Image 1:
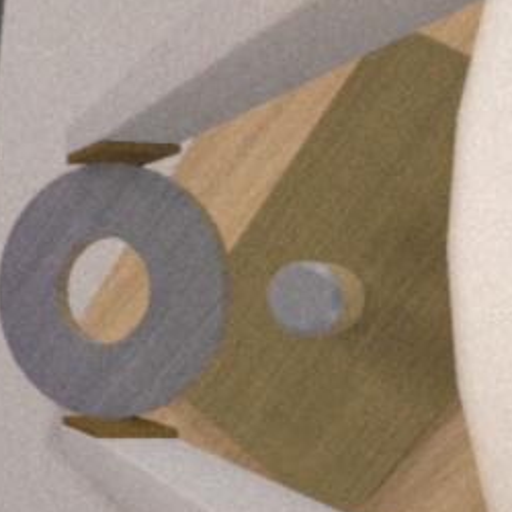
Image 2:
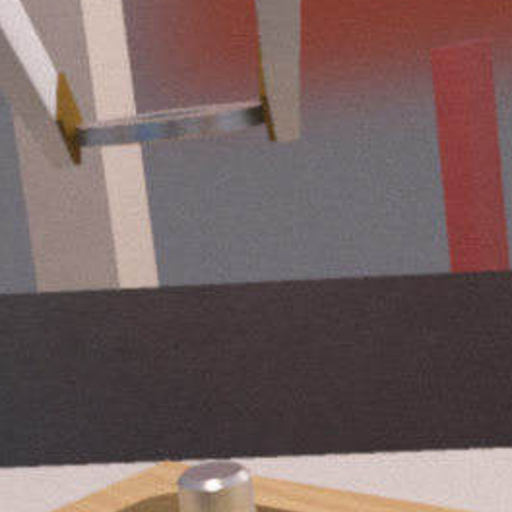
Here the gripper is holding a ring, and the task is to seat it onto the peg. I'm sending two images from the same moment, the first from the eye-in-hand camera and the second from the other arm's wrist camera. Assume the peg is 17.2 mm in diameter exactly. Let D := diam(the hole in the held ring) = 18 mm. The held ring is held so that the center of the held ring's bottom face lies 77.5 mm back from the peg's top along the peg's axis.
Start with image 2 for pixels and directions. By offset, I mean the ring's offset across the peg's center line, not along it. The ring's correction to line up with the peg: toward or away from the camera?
Toward
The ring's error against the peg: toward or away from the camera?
Away
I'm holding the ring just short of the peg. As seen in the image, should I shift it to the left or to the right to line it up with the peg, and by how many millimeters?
To the left, 0.8 mm
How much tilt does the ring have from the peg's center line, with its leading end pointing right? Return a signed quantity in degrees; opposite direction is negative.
0
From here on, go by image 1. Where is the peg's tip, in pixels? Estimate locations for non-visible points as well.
[300, 298]
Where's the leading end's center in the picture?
[113, 290]
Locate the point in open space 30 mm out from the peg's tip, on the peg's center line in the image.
[248, 296]
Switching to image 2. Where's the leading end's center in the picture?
[173, 133]
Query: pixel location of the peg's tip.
[212, 470]
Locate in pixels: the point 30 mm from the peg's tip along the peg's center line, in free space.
[196, 344]
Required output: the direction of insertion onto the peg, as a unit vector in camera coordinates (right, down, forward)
[0.13, 0.98, 0.17]
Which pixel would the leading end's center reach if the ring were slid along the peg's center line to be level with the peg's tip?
[215, 465]
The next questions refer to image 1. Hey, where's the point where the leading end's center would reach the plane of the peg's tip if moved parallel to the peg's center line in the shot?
[282, 297]
